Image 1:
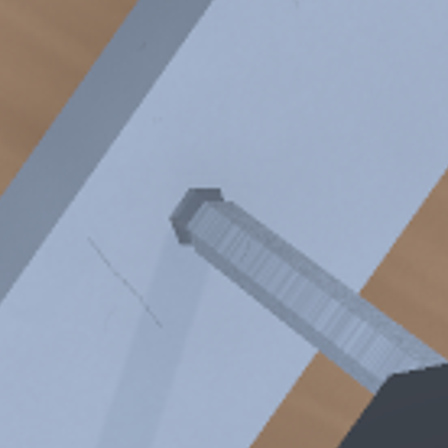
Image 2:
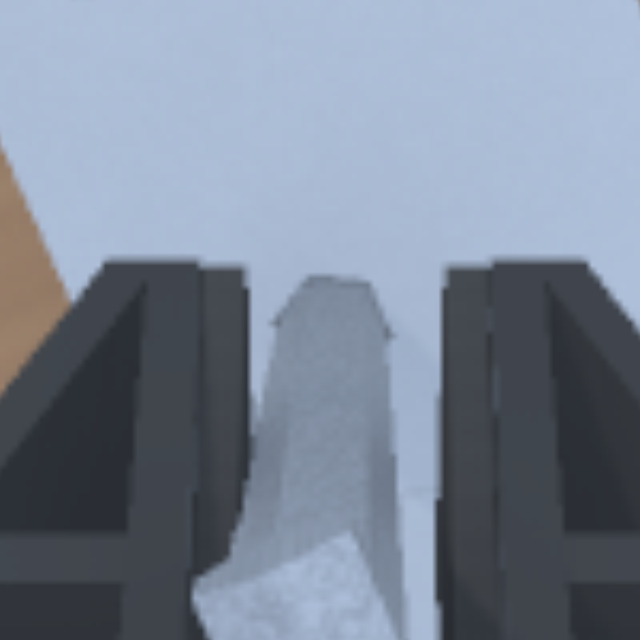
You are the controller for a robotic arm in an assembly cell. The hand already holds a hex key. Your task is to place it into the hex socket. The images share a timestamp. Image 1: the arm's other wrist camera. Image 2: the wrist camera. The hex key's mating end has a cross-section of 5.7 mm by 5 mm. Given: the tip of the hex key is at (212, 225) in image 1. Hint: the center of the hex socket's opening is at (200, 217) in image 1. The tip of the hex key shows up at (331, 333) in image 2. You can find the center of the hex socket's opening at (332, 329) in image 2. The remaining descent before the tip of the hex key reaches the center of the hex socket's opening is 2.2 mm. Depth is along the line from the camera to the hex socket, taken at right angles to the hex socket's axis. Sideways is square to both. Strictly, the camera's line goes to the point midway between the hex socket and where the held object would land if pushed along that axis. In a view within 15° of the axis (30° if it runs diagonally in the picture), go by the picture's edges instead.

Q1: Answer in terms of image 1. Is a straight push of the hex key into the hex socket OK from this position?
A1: Yes. It's lined up and straight, so slide it straight in.
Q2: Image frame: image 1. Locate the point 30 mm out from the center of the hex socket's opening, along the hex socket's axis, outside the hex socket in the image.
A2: (376, 352)
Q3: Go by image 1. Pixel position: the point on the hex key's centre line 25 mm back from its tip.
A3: (359, 338)
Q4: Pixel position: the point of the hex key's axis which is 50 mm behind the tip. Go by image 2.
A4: (321, 494)
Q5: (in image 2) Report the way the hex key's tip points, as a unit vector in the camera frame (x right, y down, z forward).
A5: [0.00, -0.15, 0.99]
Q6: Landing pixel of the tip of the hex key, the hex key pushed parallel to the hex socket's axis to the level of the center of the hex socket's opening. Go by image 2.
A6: (332, 328)
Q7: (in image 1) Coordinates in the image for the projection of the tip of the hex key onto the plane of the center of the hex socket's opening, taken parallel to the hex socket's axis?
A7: (200, 216)
